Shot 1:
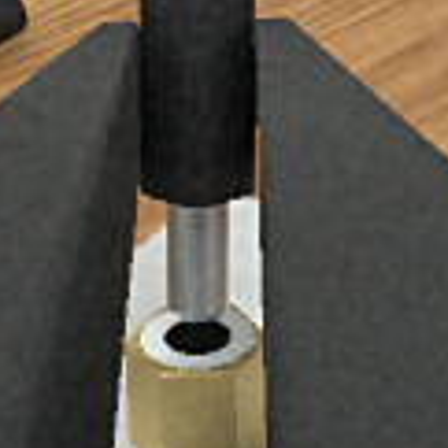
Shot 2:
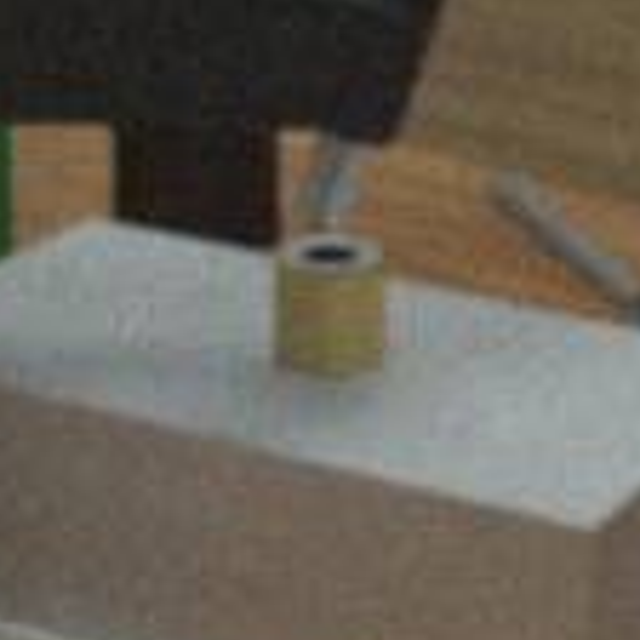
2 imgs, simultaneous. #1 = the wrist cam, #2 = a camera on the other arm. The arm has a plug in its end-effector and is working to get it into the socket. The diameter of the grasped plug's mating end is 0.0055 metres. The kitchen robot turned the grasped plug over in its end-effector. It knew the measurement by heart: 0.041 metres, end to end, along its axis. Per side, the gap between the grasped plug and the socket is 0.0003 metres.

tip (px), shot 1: (198, 315)
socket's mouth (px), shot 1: (197, 336)
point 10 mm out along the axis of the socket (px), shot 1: (194, 237)
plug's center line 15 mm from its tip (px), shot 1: (197, 145)
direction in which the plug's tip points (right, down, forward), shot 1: [0.00, 0.99, 0.11]
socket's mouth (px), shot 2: (329, 254)
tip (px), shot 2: (315, 225)
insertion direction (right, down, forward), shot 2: [0.00, 0.95, 0.31]
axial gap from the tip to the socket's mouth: 3 mm
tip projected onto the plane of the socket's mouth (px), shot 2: (315, 254)
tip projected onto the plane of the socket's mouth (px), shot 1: (199, 346)
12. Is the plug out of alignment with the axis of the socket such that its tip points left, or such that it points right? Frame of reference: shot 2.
left
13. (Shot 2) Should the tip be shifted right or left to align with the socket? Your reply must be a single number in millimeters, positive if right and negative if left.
1
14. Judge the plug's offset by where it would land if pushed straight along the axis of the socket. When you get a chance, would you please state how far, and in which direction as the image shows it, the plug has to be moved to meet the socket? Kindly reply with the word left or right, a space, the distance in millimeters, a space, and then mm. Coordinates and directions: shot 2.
right 1 mm
